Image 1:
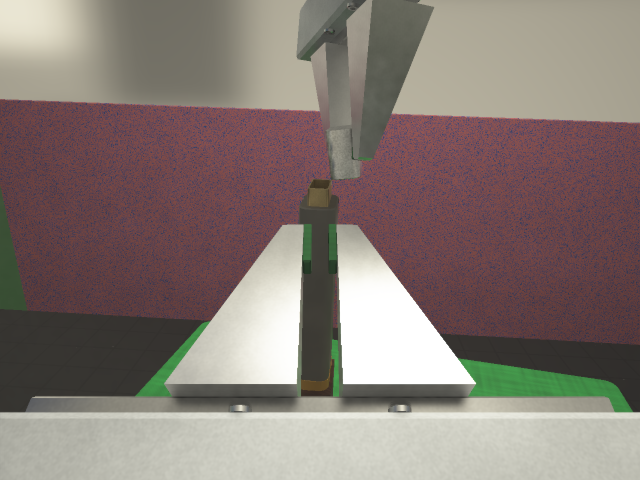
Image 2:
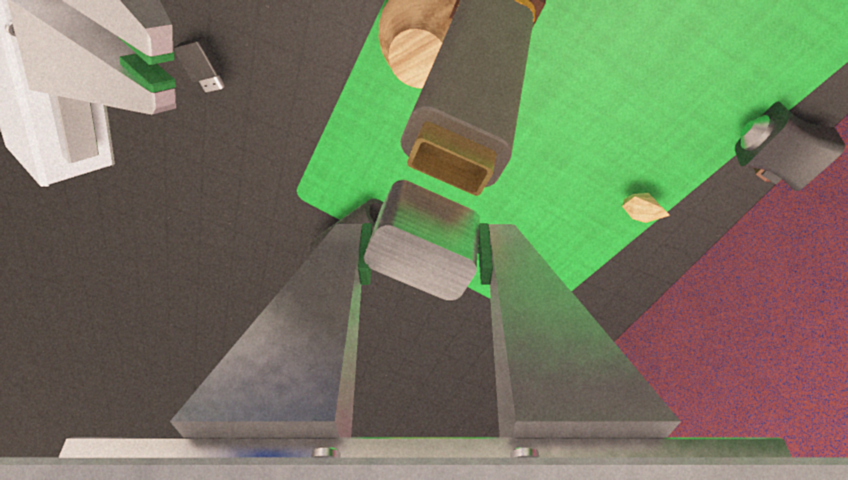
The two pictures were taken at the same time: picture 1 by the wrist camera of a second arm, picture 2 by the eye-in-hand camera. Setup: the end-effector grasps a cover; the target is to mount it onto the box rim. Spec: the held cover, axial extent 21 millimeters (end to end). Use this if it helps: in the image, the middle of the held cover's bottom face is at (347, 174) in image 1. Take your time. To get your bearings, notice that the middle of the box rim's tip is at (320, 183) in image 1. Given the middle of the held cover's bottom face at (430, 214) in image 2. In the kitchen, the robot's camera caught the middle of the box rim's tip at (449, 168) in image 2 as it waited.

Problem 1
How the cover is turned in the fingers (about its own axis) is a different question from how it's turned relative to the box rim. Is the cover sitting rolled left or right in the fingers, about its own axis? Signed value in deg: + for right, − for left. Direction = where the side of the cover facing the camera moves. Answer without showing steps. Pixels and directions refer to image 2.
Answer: 24
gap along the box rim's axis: 5.1 mm
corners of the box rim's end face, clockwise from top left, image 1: (312, 178), (332, 179), (328, 189), (307, 188)
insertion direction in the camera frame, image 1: [-0.03, 0.94, 0.34]
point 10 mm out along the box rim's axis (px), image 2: (442, 191)
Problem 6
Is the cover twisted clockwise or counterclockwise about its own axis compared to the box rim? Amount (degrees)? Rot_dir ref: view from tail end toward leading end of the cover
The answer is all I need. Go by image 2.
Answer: 2° clockwise
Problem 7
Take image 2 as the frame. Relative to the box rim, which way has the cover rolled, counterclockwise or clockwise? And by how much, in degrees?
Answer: 2° clockwise
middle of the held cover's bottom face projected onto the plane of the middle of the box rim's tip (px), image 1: (346, 185)
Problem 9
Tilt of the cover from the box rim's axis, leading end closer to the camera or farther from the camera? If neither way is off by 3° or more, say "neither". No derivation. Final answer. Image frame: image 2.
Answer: farther
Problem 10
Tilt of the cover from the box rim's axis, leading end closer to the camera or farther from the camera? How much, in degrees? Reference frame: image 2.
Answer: 8° farther
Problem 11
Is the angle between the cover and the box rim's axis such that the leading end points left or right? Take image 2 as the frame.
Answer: left
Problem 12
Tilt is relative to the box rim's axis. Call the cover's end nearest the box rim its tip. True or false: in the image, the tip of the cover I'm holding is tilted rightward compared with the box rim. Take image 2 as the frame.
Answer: False
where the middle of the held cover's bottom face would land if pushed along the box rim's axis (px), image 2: (434, 202)
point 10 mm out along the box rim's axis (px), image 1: (321, 162)
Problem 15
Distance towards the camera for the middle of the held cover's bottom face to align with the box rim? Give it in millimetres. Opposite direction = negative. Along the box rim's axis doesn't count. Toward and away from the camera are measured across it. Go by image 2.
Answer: 12.5
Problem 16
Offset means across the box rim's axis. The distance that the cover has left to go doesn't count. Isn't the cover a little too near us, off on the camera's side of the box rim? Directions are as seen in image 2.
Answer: No
